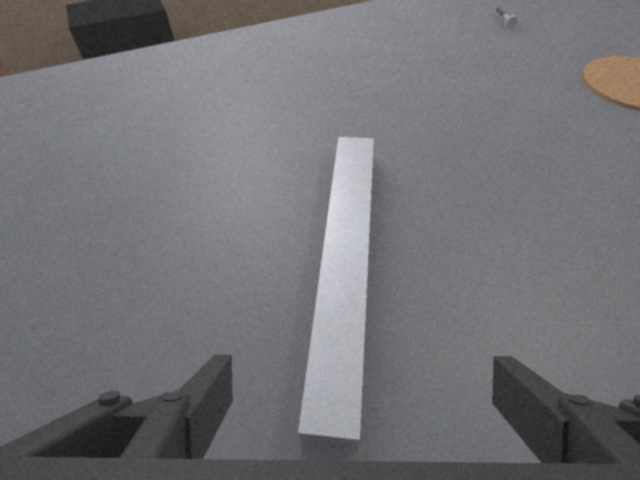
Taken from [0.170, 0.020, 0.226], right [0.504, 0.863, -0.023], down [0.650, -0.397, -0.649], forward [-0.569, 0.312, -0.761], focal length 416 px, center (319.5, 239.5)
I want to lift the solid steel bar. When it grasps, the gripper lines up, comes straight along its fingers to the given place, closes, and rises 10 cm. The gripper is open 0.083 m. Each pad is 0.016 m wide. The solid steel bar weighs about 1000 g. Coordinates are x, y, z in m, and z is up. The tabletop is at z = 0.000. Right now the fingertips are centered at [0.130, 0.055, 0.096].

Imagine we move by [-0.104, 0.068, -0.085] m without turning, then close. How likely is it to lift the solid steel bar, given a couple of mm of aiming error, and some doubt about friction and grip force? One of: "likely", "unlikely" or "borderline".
likely

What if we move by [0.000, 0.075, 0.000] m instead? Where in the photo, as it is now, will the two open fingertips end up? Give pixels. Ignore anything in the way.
[415, 279] and [639, 279]
